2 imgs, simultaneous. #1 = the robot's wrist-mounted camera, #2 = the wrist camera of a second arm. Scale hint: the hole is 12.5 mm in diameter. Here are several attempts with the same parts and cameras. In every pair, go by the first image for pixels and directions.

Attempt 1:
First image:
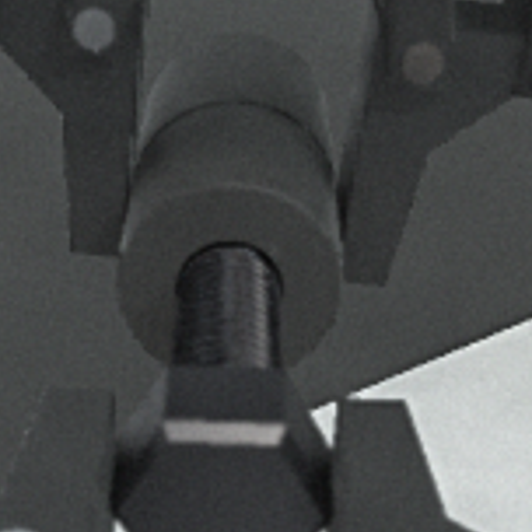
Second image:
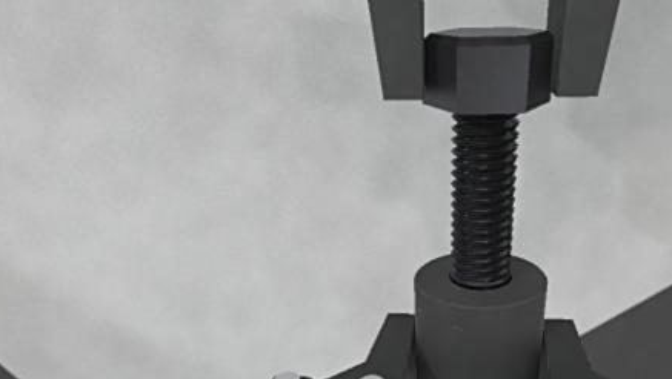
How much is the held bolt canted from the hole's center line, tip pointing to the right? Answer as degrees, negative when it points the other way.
0.0
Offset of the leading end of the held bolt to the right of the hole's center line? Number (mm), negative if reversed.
0
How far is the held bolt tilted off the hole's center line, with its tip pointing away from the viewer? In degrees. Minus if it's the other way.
0.0
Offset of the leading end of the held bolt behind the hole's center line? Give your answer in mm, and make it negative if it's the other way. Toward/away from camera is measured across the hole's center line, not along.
0
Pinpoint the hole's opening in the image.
[229, 289]
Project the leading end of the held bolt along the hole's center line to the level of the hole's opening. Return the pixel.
[229, 289]

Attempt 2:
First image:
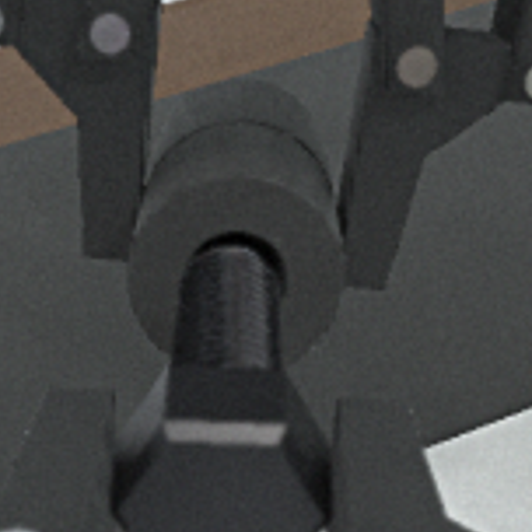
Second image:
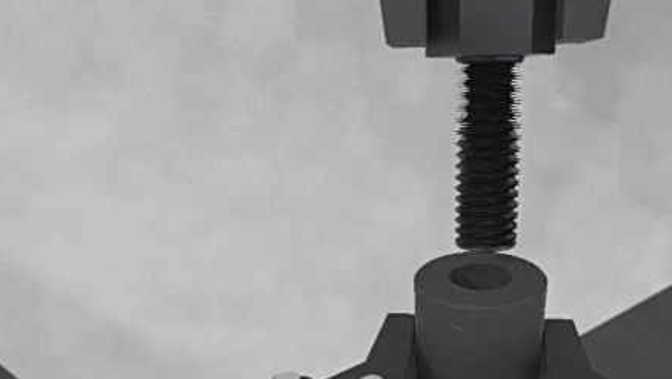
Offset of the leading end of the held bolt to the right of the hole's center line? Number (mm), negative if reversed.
-1
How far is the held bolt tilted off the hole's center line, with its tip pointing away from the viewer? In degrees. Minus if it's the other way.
-7.9
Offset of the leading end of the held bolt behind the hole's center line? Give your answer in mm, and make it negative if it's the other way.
-2
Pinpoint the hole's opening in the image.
[235, 281]
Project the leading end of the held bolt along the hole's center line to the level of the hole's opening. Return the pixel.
[230, 269]
